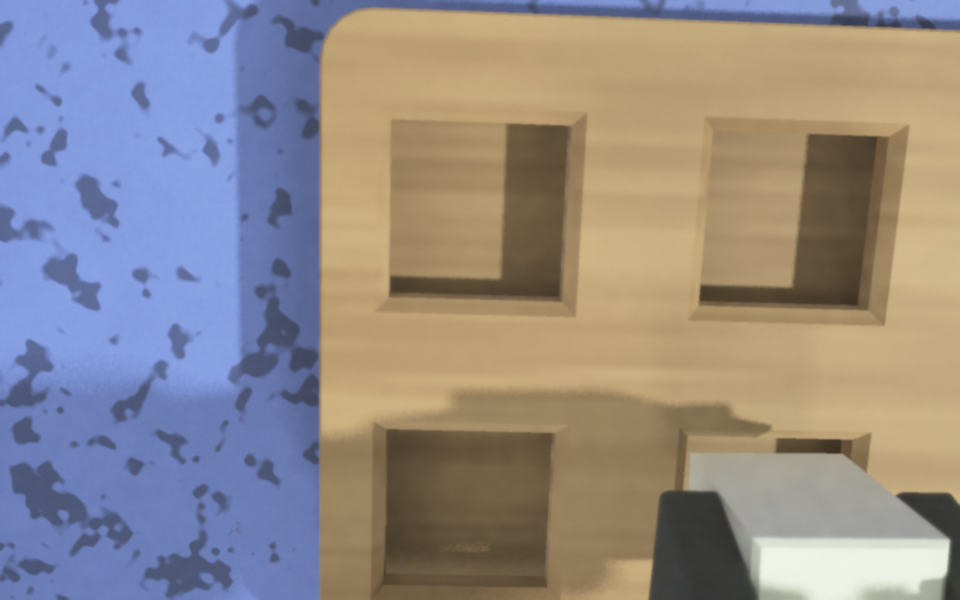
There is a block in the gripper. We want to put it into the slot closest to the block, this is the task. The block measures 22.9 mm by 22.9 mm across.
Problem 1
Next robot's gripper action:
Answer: Swing the block's rear end 3° toward the bottom of the picture, pivoting on its leading end. Shift the block 4 mm to the right and 4 mm toward the bottom of the picture. Then slide it straight in.
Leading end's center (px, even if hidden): (760, 523)
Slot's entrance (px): (766, 520)
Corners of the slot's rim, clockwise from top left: (690, 440), (858, 443), (839, 598), (677, 595)
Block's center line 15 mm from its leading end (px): (793, 565)
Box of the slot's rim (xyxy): [677, 440, 858, 598]
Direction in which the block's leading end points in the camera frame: [0.00, -0.15, 0.99]
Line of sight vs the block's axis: 27°
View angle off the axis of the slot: 31°
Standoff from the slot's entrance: 9 mm
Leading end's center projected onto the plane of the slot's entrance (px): (742, 499)
